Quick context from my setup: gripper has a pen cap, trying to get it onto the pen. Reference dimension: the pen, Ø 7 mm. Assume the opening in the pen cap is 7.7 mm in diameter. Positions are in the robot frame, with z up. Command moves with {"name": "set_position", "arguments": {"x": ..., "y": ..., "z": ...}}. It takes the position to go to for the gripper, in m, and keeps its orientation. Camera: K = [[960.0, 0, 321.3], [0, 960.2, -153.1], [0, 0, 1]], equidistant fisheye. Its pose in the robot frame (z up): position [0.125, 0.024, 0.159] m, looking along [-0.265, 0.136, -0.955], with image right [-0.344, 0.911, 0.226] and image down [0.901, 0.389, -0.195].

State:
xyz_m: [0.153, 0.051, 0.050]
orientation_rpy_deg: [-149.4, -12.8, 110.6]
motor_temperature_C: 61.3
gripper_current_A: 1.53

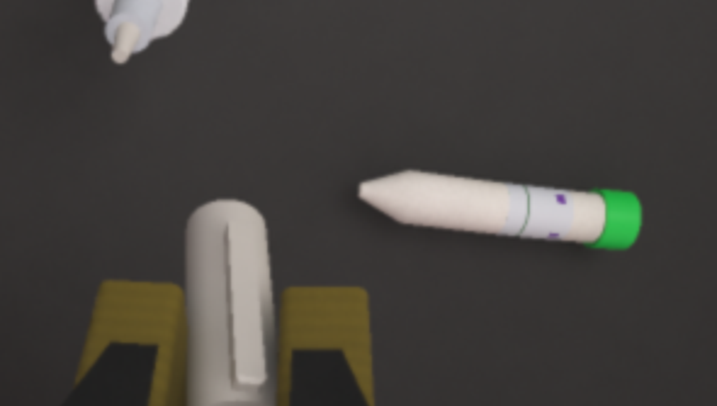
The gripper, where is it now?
[0.153, 0.051, 0.050]
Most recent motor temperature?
61.3 C
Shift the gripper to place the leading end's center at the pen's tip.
{"name": "set_position", "arguments": {"x": 0.137, "y": 0.030, "z": 0.048}}
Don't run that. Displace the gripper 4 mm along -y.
{"name": "set_position", "arguments": {"x": 0.153, "y": 0.047, "z": 0.050}}
